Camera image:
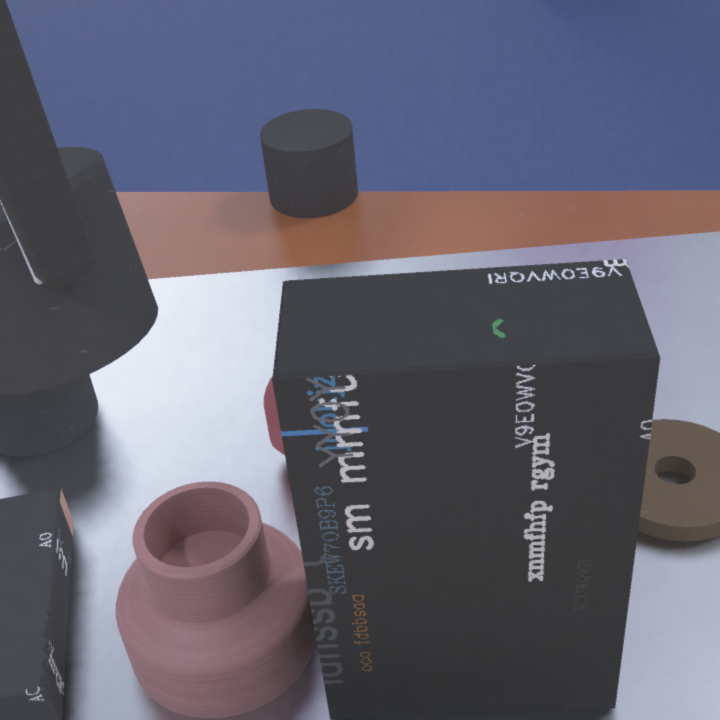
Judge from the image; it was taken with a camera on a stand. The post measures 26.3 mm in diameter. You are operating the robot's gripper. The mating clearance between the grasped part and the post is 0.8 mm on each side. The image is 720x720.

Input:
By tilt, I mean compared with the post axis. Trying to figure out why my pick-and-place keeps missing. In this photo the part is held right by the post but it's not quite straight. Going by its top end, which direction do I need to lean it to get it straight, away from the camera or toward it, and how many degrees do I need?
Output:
Toward the camera, 10°

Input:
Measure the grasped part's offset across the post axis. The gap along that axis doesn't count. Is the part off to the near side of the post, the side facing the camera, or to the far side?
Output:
near

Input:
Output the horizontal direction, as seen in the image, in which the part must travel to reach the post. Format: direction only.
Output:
right

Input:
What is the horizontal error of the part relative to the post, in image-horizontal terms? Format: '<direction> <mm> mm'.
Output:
left 14 mm

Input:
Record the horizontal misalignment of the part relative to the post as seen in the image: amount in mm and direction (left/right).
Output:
14 mm left

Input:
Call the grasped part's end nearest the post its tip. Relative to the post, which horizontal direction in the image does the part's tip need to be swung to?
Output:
Left

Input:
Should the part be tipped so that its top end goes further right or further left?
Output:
right

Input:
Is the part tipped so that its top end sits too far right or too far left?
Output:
left
